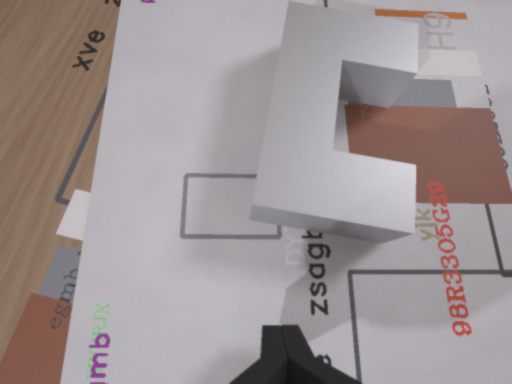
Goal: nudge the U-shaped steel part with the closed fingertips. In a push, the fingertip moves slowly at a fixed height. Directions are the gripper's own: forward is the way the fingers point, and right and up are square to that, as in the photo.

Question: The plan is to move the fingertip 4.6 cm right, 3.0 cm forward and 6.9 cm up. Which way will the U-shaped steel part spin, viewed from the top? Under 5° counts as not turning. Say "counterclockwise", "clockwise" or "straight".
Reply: counterclockwise

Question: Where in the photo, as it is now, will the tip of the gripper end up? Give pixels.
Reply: (372, 171)
